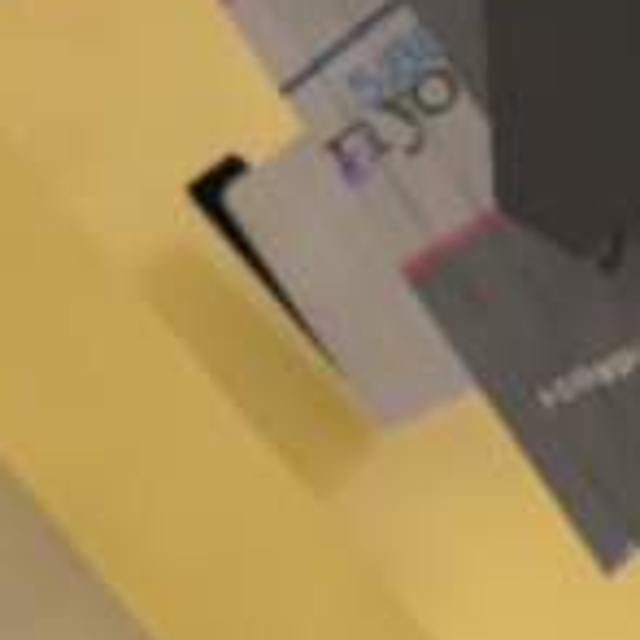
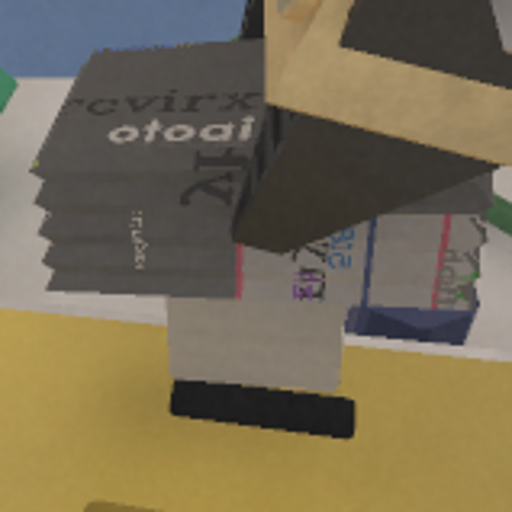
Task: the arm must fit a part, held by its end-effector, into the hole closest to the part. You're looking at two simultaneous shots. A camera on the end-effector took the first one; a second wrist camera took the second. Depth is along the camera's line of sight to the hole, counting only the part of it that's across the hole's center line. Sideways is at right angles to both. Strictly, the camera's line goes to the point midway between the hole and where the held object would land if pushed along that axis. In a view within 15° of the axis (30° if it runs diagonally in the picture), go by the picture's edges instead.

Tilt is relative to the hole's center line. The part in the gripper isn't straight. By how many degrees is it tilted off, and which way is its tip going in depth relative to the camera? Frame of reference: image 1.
7°, tip away from the camera
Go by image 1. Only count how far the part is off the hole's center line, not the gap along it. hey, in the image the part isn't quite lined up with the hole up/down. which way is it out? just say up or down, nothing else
down
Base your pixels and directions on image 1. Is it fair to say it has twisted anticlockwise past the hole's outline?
No
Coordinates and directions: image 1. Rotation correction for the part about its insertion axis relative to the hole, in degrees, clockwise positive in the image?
-3
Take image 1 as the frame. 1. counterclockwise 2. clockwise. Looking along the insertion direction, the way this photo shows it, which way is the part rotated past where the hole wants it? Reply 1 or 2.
2
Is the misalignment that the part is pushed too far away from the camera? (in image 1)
No
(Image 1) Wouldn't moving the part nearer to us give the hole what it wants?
No
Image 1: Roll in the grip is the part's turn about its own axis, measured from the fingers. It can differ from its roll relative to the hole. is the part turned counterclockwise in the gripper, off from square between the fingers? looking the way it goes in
no
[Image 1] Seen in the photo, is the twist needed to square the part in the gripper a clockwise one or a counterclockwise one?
It's a counterclockwise twist.
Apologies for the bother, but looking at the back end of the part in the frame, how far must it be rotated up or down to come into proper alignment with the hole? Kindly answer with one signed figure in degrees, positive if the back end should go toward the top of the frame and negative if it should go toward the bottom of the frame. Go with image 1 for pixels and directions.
+6°
